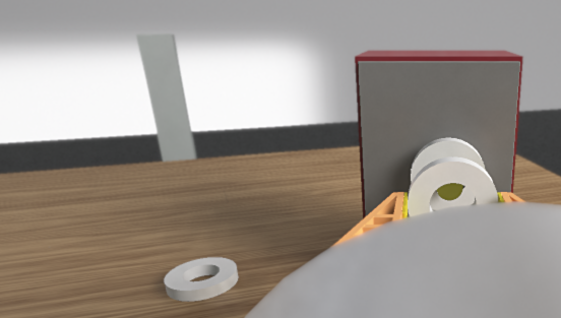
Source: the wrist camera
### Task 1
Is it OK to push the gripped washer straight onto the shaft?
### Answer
Yes. It's lined up and straight, so slide it straight on.
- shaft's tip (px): (449, 188)
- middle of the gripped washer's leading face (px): (451, 199)
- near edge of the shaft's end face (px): (447, 175)
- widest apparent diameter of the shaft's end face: 27 px
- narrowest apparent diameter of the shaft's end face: 25 px
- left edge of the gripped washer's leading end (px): (408, 205)
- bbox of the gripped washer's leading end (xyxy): [408, 157, 495, 238]
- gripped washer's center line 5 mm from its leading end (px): (452, 204)
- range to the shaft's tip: 18.2 cm
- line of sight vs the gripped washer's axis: 21°
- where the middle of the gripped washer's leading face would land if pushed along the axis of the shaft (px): (449, 184)
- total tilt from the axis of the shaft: 0°
